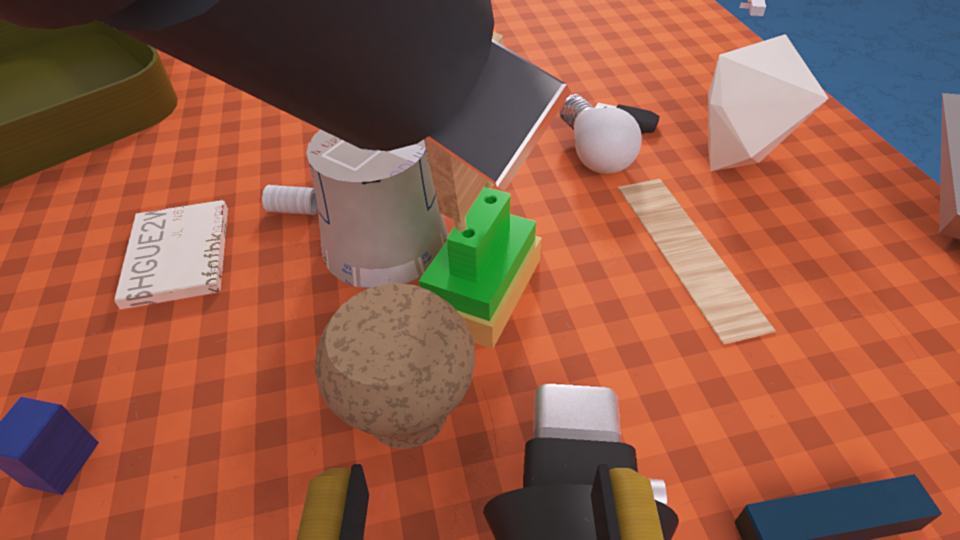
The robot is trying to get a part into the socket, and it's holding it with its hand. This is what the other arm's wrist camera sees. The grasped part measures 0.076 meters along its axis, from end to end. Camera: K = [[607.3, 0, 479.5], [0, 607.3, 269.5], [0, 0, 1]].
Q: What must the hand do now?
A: Swing the part's rear end 19.4° away from the camera, pivoting on its tip. Turn it 5.9° counterclockwise, as seen from its rear end. Move the part 2 mm right and 1 mm away from the camera. Then push it straight in.
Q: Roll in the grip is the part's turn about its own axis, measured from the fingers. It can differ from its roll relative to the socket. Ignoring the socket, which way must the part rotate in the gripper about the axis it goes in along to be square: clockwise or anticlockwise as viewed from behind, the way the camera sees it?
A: clockwise
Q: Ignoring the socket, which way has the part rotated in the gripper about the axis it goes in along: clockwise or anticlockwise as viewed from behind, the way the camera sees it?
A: anticlockwise
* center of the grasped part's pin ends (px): [474, 205]
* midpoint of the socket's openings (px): [479, 215]
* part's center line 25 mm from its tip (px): [471, 170]
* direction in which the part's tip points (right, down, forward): [0.05, 0.41, 0.91]
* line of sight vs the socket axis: 48.6°
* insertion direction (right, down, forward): [0.02, 0.69, 0.73]
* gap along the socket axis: 6 mm
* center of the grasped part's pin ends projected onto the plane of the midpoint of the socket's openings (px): [475, 217]
